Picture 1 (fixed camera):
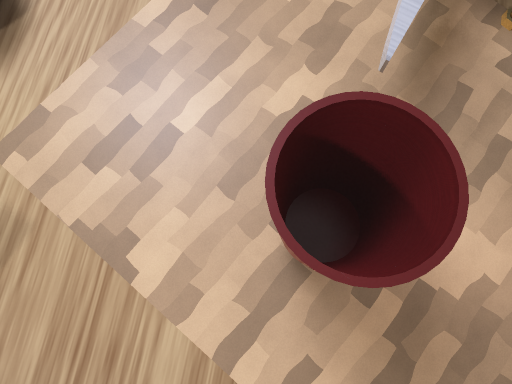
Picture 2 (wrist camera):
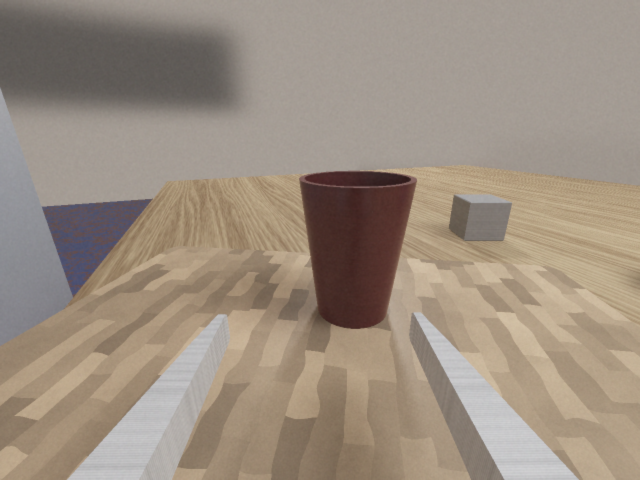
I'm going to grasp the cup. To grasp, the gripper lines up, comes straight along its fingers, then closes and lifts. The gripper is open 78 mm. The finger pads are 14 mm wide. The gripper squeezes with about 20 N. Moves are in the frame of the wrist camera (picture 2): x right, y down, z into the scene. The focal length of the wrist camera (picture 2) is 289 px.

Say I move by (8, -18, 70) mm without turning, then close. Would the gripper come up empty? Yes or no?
Yes

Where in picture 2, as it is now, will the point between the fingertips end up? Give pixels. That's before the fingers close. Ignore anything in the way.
(331, 267)

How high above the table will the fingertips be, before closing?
39 mm
